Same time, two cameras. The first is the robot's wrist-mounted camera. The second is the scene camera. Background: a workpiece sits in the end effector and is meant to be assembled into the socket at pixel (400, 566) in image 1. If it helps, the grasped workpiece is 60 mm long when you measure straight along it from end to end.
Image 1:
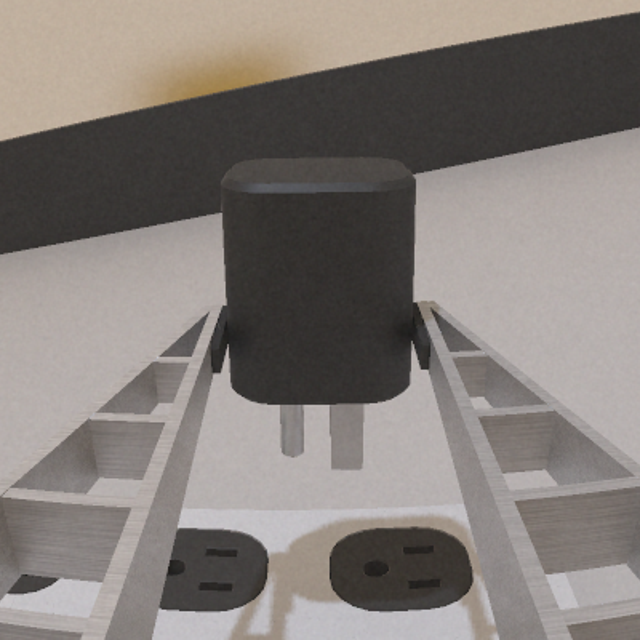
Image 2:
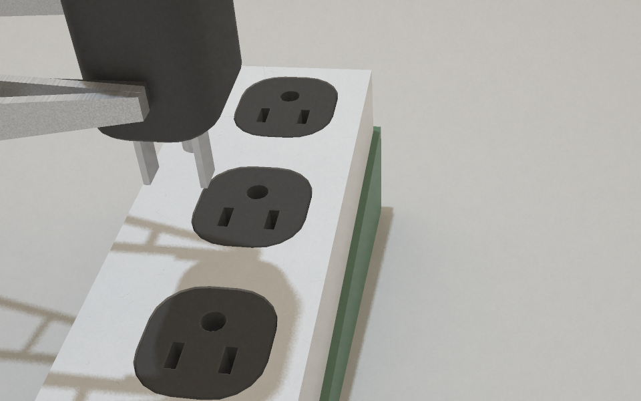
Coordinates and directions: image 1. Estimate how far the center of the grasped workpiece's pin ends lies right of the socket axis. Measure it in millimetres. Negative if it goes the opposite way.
-18.1
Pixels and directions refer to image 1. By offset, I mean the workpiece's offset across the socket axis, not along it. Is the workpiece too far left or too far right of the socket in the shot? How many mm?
Left, 18.1 mm
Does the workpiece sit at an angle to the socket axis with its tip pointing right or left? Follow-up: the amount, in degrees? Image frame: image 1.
0°
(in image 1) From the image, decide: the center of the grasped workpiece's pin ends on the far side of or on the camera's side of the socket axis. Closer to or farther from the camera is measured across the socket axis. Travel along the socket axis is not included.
camera's side
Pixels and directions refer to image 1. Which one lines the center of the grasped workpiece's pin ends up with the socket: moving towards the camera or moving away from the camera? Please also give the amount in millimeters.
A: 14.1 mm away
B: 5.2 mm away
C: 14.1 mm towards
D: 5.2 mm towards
B
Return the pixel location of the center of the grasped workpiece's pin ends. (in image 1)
[321, 452]
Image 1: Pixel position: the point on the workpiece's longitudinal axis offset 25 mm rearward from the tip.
[320, 345]
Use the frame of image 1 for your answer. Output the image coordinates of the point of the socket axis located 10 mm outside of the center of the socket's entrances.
[402, 535]
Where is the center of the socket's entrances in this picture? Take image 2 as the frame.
[206, 339]
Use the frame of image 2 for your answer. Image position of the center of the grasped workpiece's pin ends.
[186, 164]
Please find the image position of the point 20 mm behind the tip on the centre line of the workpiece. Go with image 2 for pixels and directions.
[170, 87]
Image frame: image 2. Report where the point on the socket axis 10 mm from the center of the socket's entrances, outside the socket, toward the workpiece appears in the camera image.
[200, 309]
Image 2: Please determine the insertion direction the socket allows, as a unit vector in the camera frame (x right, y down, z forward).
[0.07, 0.76, 0.65]
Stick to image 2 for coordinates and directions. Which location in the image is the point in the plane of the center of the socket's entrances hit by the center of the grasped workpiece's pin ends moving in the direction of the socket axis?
[210, 281]
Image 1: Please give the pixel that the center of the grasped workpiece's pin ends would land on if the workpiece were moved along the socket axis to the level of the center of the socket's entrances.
[322, 579]
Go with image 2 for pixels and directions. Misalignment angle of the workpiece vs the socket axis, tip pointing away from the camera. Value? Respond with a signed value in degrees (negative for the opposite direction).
0
